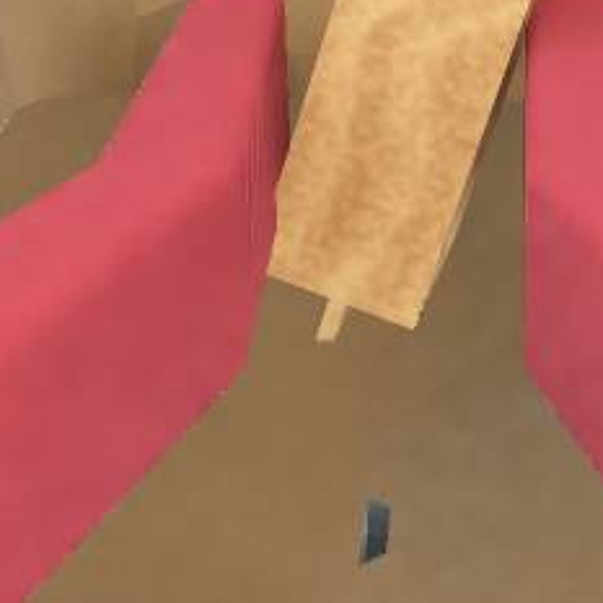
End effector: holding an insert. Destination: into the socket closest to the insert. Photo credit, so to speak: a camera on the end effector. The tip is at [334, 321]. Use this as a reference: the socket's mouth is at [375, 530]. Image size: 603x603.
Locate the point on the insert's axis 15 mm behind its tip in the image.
[393, 147]
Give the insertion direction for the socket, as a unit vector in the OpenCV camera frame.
[-0.02, 0.91, 0.41]
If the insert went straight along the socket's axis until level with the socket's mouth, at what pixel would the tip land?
[340, 530]
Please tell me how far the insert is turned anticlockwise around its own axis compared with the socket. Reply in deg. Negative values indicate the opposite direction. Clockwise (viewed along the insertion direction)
-10
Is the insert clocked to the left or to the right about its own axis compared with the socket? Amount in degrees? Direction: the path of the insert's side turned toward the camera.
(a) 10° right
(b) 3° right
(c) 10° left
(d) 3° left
c
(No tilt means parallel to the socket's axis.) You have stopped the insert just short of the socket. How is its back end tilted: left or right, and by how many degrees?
Right, 17°
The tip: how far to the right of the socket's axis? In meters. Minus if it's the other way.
-0.0027
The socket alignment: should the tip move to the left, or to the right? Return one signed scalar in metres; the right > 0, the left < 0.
+0.0027
